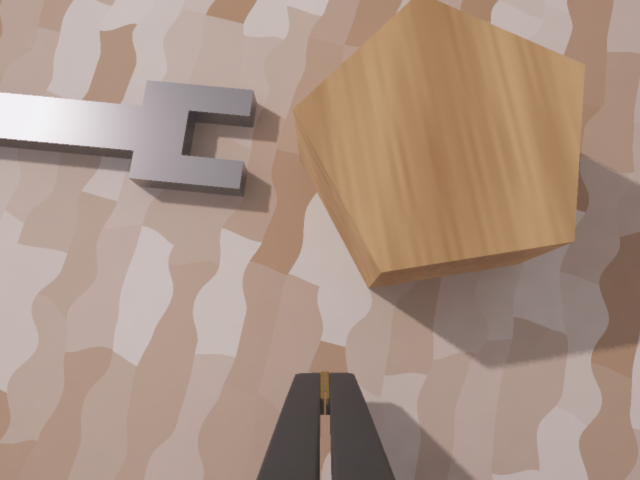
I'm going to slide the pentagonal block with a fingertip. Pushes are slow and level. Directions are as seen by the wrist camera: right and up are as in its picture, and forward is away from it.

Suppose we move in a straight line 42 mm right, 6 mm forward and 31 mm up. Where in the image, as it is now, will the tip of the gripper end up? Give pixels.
[479, 259]

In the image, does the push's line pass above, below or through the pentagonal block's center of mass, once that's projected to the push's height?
Below it

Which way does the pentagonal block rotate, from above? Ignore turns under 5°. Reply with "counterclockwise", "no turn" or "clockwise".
counterclockwise
